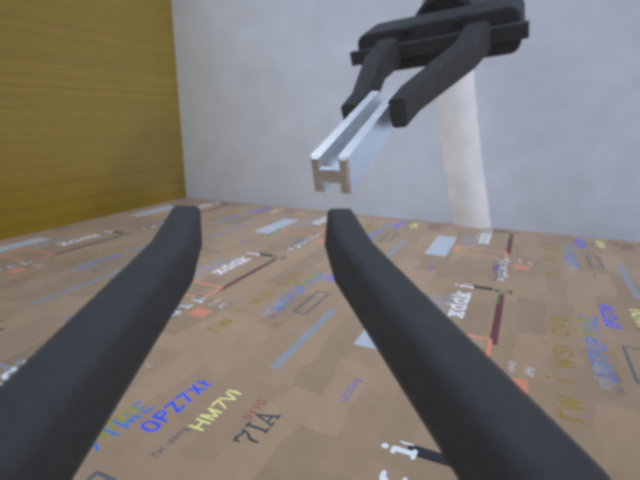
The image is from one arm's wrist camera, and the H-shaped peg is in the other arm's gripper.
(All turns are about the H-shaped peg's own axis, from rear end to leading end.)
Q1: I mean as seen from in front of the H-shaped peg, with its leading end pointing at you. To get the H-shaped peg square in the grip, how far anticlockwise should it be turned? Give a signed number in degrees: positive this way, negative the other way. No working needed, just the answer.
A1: 7
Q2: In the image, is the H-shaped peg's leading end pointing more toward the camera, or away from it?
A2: toward
